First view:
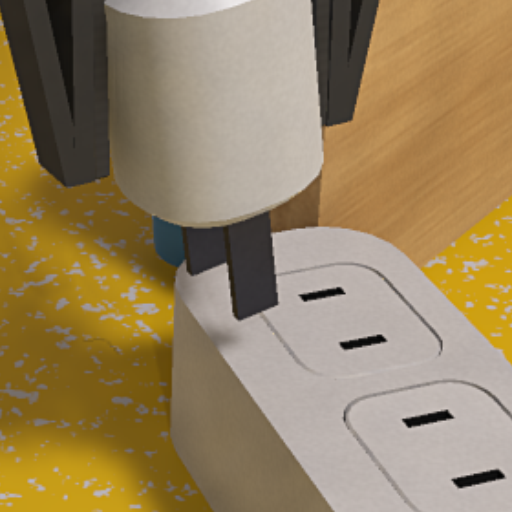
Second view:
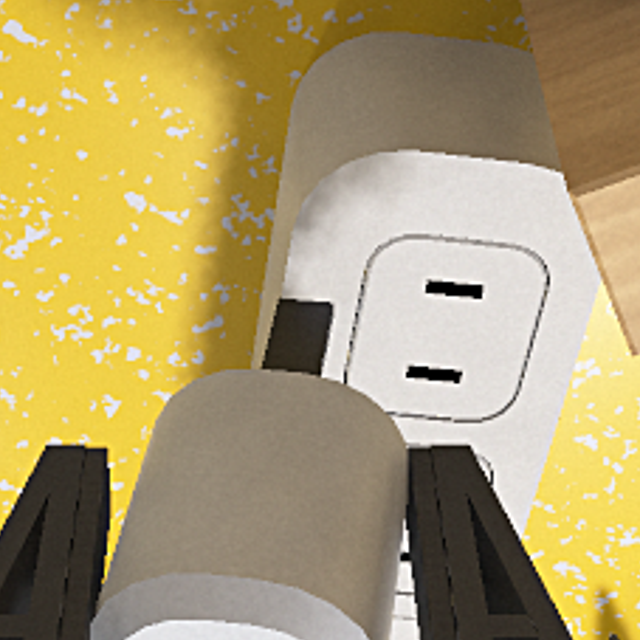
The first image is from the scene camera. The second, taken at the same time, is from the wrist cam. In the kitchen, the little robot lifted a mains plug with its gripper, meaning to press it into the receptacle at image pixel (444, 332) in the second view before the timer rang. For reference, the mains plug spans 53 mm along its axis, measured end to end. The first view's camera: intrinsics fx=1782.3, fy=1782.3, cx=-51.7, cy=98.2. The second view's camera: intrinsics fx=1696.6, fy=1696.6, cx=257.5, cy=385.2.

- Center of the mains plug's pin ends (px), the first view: [232, 289]
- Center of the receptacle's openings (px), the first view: [342, 317]
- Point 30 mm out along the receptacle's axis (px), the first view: [357, 133]
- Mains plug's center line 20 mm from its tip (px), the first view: [218, 169]
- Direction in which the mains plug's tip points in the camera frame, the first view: [0.17, 0.86, 0.49]
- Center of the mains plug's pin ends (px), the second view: [305, 349]
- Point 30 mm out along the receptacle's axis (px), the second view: [465, 504]
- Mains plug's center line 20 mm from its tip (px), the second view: [281, 461]
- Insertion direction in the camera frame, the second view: [0.01, -0.63, 0.78]
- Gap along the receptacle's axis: 7.6 mm
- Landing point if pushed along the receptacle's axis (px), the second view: [305, 310]
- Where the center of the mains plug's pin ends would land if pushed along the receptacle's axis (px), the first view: [229, 334]
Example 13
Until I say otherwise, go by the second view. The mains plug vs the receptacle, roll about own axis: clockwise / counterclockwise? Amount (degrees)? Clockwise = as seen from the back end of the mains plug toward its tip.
7° counterclockwise
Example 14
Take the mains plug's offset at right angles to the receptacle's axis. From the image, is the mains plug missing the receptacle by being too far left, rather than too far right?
Yes
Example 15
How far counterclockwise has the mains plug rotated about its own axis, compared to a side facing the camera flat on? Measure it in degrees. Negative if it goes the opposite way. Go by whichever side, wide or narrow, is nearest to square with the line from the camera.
9
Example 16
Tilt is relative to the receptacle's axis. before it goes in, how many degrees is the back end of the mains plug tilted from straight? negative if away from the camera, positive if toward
+2°
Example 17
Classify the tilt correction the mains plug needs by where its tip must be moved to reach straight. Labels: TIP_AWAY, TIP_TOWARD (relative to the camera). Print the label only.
TIP_TOWARD
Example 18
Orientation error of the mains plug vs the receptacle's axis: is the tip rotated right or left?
Right
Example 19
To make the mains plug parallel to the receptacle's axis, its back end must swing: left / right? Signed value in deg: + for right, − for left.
8
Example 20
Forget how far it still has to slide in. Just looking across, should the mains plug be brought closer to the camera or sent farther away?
farther away
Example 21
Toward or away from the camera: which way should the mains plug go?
Away from the camera
